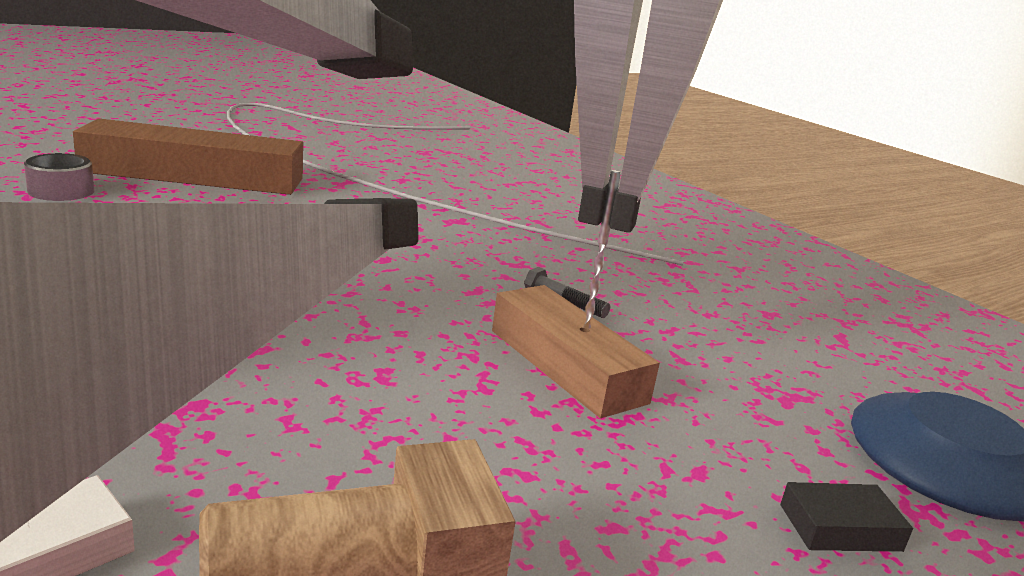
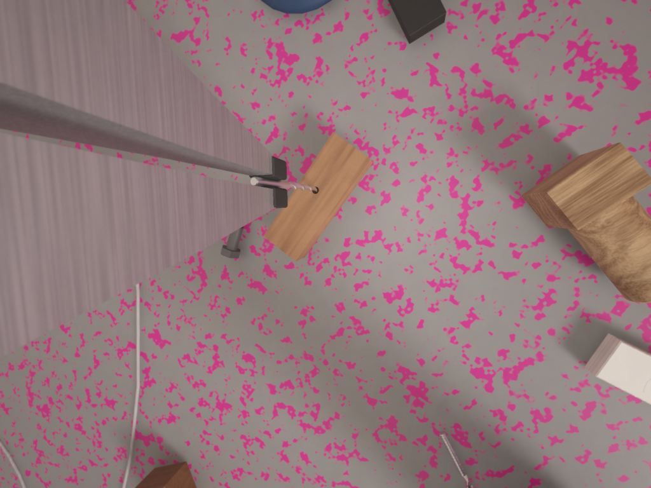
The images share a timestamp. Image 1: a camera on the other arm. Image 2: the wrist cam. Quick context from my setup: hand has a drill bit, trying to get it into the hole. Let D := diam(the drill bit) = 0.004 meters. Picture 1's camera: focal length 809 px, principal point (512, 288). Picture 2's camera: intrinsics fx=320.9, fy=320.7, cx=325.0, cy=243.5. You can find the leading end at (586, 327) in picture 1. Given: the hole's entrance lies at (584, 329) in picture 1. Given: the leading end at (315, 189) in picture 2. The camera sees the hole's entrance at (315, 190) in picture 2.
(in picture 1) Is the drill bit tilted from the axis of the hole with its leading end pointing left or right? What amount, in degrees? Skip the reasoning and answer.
0°
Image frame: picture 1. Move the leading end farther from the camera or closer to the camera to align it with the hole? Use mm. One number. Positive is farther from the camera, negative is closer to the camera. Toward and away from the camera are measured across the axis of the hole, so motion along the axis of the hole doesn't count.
0
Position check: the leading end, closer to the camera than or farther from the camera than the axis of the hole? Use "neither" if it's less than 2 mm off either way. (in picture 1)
neither
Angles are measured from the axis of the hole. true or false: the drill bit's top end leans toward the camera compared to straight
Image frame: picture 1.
false
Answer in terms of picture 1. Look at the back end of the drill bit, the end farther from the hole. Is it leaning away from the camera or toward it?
Away
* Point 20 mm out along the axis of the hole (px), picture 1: (592, 285)
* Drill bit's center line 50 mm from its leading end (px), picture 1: (608, 209)
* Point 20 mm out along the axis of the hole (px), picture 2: (305, 187)
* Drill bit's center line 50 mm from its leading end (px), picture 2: (272, 183)
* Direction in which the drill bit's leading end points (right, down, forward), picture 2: [0.36, -0.11, 0.93]
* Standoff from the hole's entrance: 1 mm
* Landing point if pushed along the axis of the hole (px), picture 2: (315, 189)
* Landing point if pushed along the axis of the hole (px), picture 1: (586, 330)
